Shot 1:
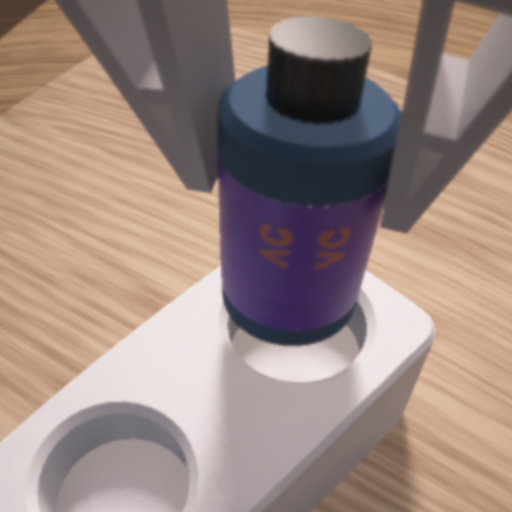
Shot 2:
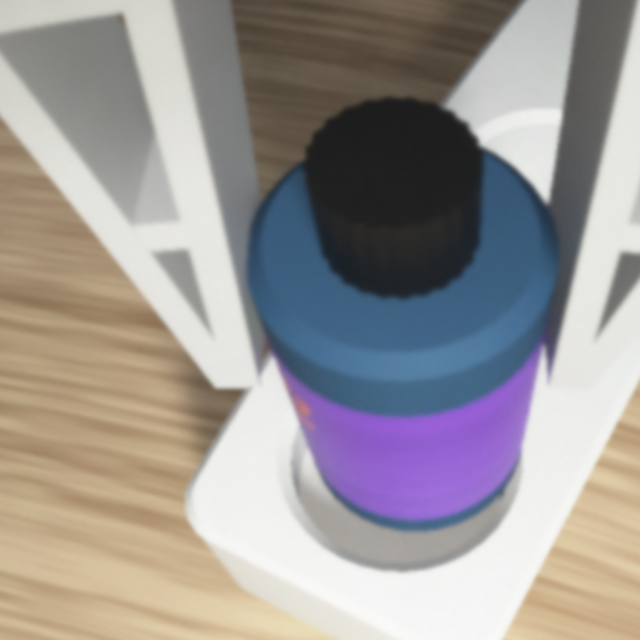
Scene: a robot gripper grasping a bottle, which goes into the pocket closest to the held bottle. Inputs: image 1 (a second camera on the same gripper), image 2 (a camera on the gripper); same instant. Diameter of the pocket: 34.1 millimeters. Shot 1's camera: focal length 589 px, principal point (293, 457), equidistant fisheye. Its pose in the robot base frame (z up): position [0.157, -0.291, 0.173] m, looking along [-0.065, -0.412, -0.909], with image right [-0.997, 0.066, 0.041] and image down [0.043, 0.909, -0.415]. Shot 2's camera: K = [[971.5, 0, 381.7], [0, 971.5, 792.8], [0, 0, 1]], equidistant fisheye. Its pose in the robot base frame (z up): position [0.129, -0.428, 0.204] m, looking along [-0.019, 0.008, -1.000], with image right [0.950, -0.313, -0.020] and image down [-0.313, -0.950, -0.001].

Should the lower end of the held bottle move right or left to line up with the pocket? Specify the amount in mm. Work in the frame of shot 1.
Right, 2 mm

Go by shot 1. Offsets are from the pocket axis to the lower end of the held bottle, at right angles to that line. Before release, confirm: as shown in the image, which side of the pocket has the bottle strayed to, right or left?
Left
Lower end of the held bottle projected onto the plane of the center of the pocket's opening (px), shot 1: (287, 315)
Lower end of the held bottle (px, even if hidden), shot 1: (289, 296)
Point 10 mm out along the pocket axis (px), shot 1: (300, 290)
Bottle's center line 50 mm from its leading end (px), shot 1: (310, 115)
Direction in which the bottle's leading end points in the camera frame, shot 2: [0.06, 0.02, 1.00]

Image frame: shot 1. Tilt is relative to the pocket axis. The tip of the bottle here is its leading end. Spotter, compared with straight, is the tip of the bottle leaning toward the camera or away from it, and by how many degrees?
Away from the camera, 2°

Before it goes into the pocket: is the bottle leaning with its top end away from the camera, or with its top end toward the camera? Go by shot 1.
toward
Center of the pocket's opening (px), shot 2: (399, 454)
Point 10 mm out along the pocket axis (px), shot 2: (399, 430)
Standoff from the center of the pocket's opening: 7 mm

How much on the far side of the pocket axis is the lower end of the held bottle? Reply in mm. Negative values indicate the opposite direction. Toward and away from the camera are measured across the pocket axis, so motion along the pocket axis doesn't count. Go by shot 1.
0
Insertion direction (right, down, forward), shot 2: [0.02, 0.00, 1.00]
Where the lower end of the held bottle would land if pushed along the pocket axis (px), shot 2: (416, 453)

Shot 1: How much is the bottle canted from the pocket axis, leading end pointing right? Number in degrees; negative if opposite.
-2

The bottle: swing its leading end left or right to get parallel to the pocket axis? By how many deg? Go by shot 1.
Right, 2°
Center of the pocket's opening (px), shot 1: (298, 317)
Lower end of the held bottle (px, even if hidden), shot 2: (416, 436)
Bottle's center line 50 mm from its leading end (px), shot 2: (401, 252)

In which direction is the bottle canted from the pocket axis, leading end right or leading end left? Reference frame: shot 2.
Right

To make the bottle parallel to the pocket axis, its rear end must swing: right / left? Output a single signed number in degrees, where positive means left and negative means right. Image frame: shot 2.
-2
